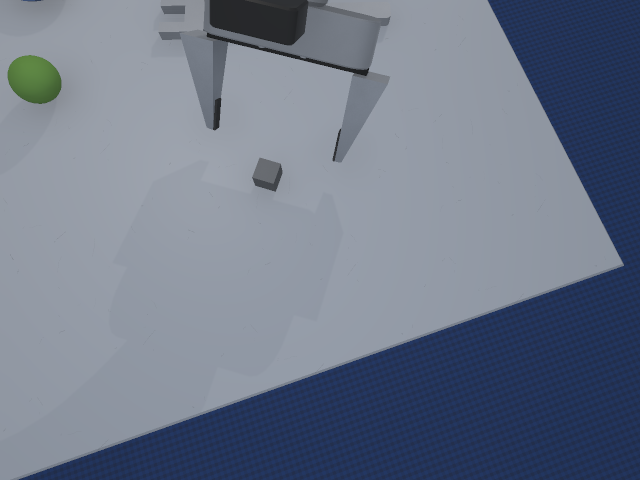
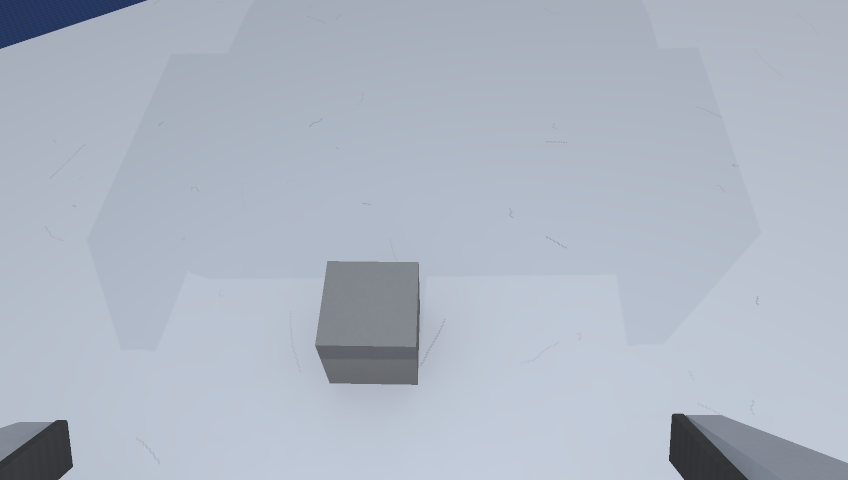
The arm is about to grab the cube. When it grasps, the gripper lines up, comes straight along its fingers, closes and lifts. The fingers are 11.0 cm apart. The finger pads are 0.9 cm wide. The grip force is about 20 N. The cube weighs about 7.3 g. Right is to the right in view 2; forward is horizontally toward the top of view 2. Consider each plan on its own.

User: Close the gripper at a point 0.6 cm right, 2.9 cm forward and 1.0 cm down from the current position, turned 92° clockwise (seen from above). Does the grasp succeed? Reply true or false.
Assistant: true

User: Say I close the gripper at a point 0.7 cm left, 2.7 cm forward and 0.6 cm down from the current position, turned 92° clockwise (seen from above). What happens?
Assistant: It's held firmly, and lifts cleanly.

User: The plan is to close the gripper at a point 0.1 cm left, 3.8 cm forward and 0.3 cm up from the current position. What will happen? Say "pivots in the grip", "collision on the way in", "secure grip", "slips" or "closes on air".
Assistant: secure grip
